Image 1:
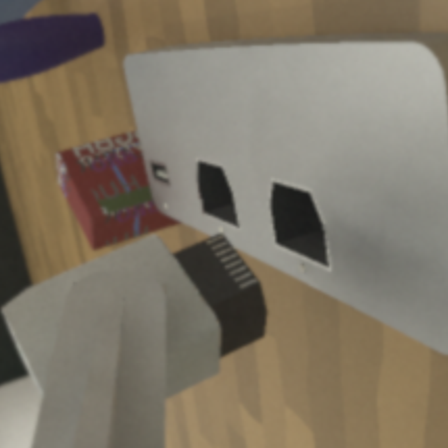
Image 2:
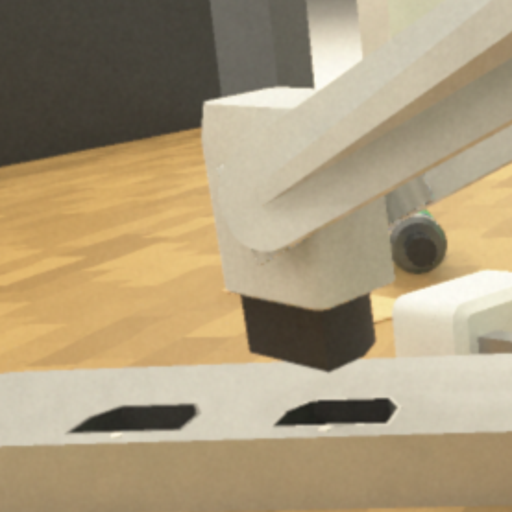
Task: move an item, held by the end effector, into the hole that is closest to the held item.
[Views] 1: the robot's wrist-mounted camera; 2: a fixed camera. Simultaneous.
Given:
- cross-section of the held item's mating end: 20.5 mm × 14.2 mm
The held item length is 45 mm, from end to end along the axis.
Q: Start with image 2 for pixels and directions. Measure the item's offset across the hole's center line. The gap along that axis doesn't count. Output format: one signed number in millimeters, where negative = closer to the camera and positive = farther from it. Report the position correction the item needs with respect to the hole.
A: 8
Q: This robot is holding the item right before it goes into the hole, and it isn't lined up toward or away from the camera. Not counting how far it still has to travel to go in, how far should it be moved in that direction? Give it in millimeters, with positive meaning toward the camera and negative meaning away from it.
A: -8 mm
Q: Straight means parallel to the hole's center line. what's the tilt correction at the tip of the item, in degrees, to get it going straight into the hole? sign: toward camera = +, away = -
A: +5°
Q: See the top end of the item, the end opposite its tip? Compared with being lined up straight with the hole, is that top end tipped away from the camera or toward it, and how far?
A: Toward the camera, 5 degrees.
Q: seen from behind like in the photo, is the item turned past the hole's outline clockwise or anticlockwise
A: clockwise
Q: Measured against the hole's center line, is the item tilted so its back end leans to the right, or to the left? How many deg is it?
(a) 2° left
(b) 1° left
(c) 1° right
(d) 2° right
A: a
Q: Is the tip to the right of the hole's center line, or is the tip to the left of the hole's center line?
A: Left
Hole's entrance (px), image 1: [296, 221]
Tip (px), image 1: [240, 279]
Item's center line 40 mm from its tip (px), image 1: [54, 364]
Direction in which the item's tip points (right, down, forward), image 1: [0.88, -0.42, 0.24]
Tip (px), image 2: [318, 349]
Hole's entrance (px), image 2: [340, 411]
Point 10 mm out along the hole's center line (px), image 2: [334, 359]
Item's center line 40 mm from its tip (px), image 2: [287, 124]
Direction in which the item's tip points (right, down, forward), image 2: [0.08, 0.95, 0.29]
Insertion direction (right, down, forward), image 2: [0.07, 0.98, 0.20]
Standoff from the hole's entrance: 14 mm
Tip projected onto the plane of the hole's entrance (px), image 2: [327, 426]
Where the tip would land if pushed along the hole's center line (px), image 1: [301, 258]
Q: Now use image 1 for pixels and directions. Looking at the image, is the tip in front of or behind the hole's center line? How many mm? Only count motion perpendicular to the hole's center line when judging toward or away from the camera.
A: Behind, 3 mm
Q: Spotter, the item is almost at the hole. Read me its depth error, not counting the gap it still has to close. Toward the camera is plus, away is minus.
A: -3 mm
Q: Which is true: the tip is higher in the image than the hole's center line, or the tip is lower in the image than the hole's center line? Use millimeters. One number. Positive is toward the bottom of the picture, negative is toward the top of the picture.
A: +8
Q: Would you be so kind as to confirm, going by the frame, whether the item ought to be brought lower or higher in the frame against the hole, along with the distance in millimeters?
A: Higher, 8 mm
